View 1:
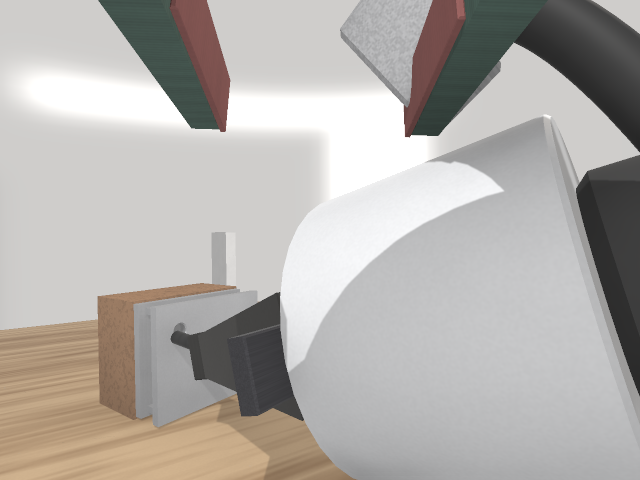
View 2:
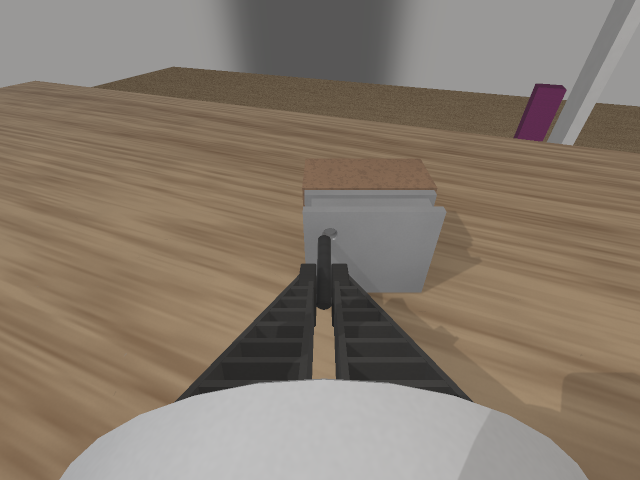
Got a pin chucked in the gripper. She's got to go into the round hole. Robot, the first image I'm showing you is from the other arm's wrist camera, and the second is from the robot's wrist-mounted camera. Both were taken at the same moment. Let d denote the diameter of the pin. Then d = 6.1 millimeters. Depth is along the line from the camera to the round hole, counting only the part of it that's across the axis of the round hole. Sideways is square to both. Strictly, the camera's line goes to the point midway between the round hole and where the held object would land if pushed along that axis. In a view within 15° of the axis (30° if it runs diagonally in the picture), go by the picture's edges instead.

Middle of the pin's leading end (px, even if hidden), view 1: [175, 336]
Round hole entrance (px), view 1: [180, 330]
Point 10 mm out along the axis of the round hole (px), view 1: [193, 333]
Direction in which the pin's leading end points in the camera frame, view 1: [-0.80, -0.07, 0.60]
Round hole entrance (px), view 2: [330, 234]
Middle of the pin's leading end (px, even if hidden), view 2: [324, 238]
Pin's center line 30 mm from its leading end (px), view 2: [323, 290]
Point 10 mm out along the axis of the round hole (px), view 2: [330, 248]
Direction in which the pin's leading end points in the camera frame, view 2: [0.01, -0.69, 0.72]
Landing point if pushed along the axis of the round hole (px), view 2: [324, 238]
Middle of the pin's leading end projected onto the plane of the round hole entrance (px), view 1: [175, 336]
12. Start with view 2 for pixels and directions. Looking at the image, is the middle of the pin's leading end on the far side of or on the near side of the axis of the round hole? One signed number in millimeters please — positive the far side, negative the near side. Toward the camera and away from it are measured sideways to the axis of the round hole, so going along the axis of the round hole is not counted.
2.3
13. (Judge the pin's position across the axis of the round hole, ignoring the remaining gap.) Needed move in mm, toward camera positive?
2.3 mm
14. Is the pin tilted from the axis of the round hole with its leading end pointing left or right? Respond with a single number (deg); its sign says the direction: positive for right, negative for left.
0.4
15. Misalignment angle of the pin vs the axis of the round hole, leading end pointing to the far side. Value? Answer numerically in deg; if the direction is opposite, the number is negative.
-4.2
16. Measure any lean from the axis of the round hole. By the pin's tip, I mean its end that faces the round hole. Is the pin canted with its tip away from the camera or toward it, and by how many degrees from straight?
Tip toward the camera, 4.2°
